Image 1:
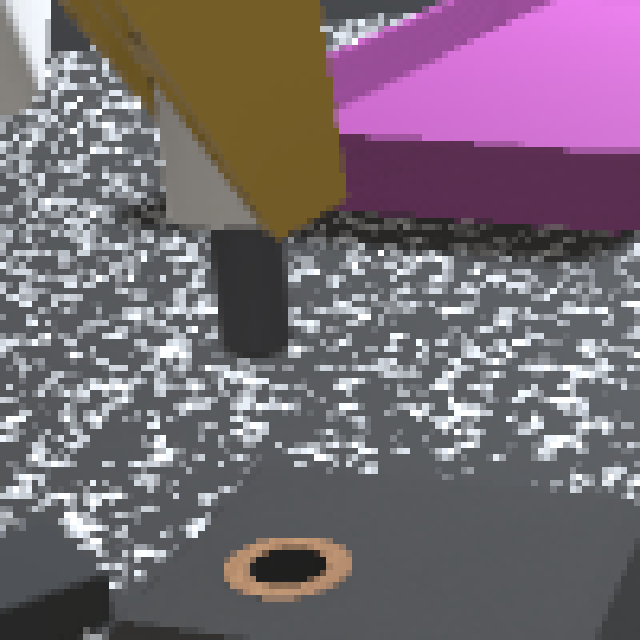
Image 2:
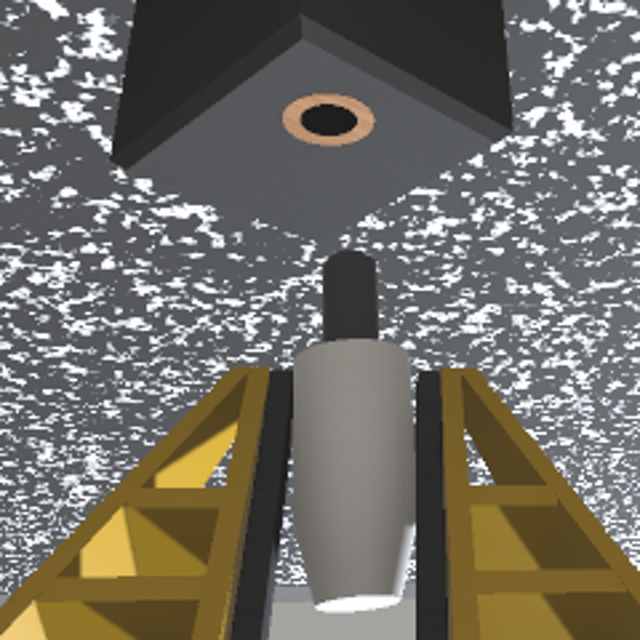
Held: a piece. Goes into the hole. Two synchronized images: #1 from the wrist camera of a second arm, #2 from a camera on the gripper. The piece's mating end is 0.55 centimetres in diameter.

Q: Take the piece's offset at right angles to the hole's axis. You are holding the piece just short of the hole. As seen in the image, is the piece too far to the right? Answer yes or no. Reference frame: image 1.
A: No
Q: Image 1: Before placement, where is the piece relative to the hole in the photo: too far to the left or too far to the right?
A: It's too far to the left.
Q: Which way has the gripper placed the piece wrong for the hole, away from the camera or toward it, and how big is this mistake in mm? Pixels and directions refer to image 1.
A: Away from the camera, 2.4 mm.
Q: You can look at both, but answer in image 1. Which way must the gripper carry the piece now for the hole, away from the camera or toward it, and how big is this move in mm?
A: Toward the camera, 2.4 mm.
